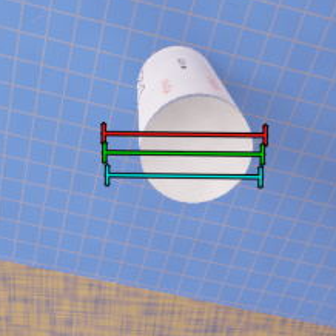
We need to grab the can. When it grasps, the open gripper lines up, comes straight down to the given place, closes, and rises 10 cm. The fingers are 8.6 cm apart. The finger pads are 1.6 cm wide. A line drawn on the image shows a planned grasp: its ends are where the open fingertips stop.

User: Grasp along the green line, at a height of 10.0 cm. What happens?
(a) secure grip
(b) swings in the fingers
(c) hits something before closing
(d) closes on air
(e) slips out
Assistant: a
